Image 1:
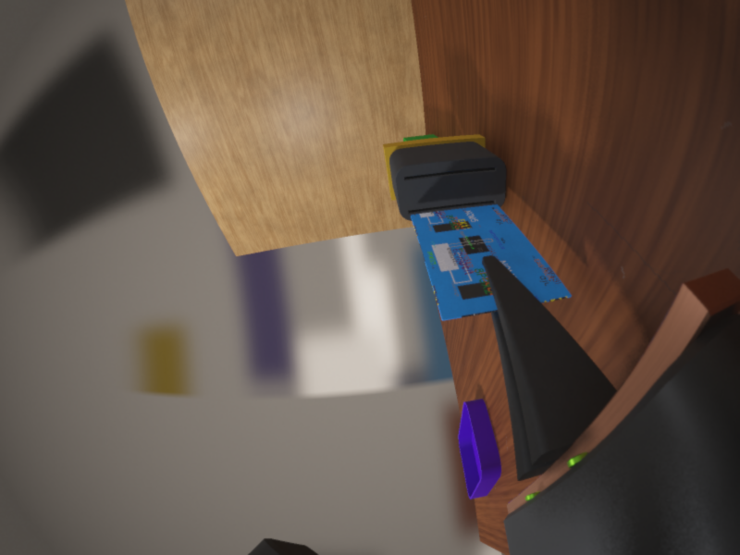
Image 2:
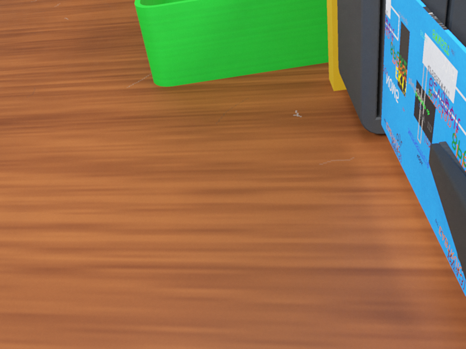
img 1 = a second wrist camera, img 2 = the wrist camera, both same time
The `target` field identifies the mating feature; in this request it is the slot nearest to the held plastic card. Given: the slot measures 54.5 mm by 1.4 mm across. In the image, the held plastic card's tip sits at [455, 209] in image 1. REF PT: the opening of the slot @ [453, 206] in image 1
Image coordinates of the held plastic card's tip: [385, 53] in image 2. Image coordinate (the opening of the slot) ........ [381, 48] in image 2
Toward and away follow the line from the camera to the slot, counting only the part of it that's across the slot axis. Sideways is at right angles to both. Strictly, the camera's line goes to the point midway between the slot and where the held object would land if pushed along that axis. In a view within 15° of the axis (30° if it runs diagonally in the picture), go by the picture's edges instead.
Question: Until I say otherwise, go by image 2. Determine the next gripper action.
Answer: It's lined up and straight, so guide it straight in.
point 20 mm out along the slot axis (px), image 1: [462, 221]
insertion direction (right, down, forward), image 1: [-0.02, -0.60, 0.80]
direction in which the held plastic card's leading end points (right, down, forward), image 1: [-0.02, -0.60, 0.80]
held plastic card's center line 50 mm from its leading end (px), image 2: [437, 135]
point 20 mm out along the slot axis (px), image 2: [397, 74]
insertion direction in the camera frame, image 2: [-0.03, -0.59, 0.81]
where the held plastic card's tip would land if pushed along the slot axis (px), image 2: [381, 47]
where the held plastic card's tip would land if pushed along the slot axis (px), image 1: [452, 206]
